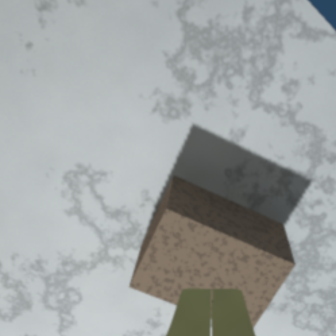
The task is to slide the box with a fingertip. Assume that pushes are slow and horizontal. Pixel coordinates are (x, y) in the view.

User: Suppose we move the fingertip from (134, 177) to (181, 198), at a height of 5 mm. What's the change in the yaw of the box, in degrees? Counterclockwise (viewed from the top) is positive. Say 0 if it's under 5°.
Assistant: -15
